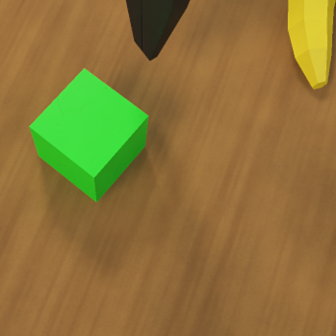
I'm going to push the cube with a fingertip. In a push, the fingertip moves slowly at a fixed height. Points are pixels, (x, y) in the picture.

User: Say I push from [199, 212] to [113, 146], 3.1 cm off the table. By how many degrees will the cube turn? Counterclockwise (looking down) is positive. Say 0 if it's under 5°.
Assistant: 0
